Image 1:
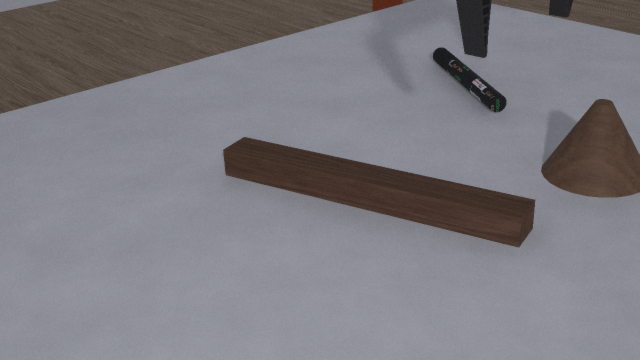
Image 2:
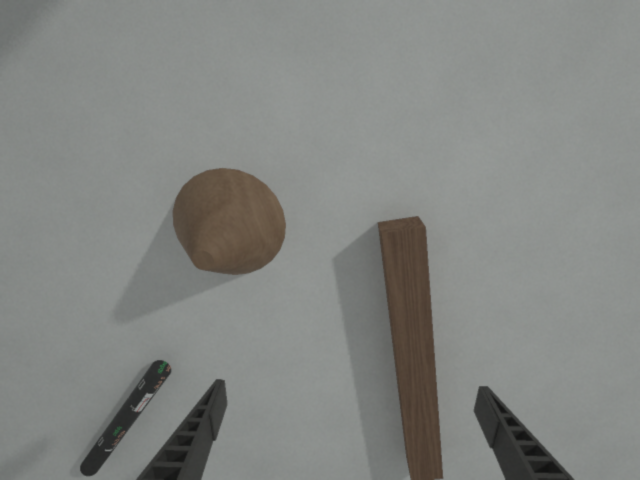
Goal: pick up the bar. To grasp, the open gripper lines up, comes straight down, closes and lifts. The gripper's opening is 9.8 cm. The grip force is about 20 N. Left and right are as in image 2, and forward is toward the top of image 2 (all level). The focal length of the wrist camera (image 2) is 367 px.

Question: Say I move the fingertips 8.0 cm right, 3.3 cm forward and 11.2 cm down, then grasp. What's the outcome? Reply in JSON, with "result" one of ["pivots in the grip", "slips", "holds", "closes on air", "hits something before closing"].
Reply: {"result": "hits something before closing"}

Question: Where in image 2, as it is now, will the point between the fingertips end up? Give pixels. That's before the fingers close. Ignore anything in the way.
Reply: (468, 222)

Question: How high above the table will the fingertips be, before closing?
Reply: 0.4 cm

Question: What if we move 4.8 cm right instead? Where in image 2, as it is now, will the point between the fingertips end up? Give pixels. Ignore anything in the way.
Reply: (474, 397)

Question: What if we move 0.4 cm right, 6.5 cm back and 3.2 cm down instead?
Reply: (349, 440)

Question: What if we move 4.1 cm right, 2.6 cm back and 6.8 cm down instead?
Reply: (412, 341)
